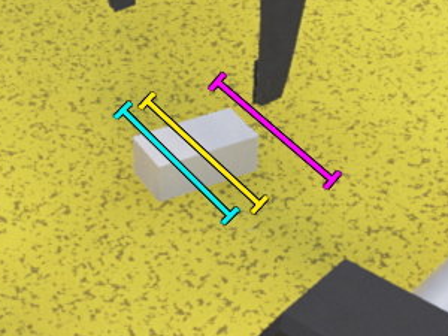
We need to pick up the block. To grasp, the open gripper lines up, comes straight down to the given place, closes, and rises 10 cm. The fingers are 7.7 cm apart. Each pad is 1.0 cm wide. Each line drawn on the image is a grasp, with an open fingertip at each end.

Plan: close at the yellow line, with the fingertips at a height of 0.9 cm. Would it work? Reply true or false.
true
